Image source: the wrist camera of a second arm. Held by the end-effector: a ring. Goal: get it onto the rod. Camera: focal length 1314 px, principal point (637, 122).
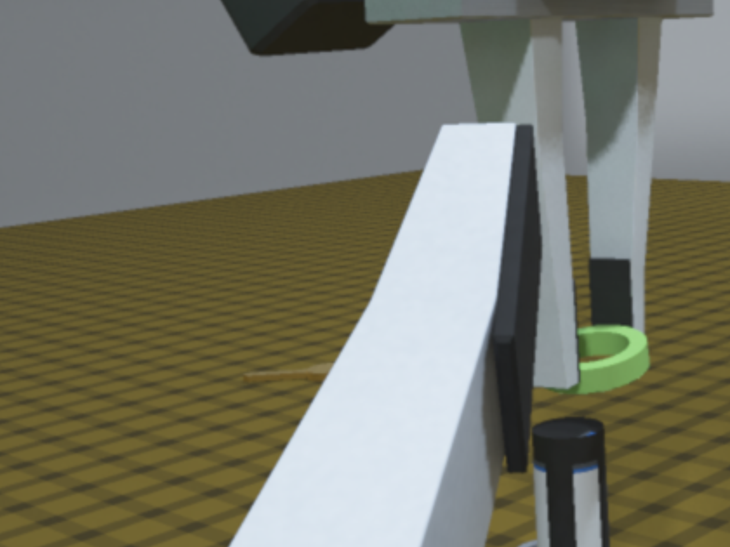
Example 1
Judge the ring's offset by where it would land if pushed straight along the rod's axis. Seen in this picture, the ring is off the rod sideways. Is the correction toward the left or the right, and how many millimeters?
Toward the left, 6.0 mm

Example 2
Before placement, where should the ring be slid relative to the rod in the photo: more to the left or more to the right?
It should be slid more to the left.

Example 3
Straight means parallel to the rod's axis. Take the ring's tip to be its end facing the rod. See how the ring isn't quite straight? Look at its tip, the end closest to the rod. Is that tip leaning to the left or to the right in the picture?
Right

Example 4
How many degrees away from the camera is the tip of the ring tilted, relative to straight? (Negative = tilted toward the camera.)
8°

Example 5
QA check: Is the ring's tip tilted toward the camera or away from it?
The tip is tilted 8° away from the camera.

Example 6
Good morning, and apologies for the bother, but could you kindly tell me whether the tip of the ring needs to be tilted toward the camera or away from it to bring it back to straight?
Toward

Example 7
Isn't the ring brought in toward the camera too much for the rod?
Yes

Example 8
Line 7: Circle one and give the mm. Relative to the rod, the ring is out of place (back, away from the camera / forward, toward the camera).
Forward, toward the camera, 3.3 mm
